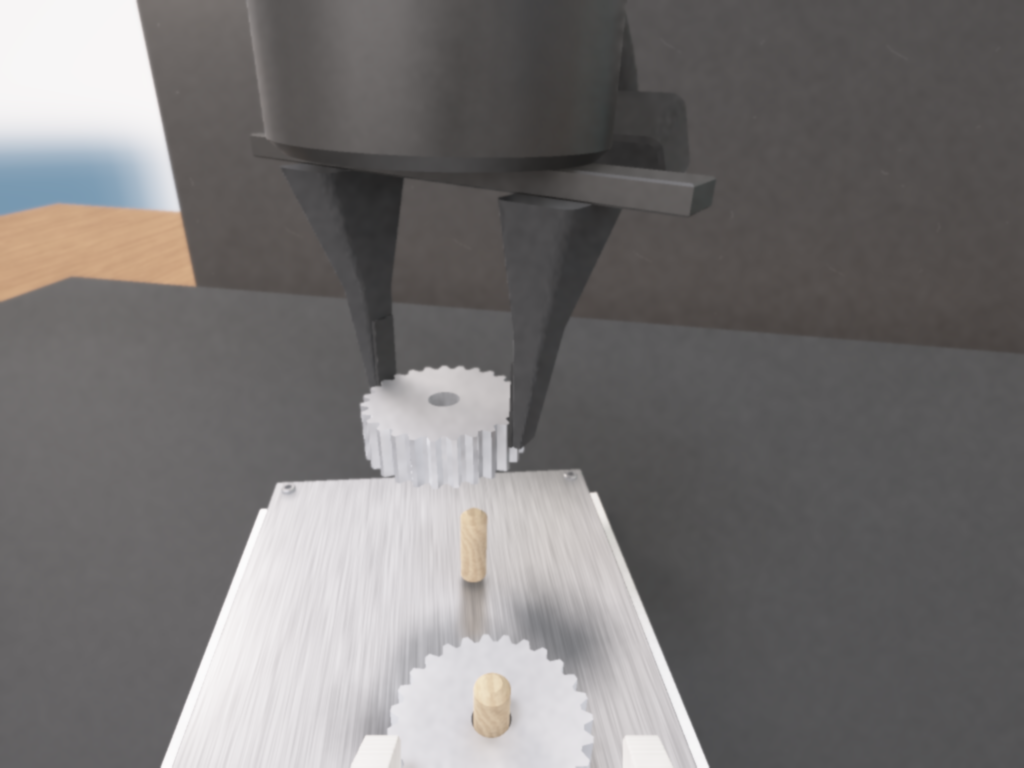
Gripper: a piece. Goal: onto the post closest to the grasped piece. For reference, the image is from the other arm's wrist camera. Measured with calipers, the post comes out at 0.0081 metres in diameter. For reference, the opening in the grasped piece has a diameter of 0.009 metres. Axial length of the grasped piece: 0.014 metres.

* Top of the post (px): (474, 512)
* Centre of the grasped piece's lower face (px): (446, 442)
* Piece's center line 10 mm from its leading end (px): (444, 412)
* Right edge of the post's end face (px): (481, 512)
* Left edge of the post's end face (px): (466, 512)
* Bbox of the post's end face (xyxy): [466, 507, 481, 516]
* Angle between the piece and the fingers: 2°
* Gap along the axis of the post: 21.4 mm
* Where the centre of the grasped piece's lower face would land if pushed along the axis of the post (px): (447, 501)
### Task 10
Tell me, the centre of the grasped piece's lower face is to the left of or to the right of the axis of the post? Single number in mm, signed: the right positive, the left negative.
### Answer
-8.1
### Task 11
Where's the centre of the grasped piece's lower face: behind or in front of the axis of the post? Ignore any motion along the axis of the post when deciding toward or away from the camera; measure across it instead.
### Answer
Behind
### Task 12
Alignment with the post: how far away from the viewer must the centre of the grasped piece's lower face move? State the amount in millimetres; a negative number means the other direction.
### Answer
-5.3
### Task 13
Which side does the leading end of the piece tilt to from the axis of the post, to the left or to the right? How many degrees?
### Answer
Right, 2°
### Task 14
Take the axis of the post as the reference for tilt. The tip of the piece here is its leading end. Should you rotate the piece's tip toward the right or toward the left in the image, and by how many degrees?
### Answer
Toward the left, 2°
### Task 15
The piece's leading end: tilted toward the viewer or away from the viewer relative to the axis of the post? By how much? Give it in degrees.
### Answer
Toward, 1°
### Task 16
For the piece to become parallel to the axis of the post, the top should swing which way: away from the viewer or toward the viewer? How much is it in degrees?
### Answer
Toward, 1°
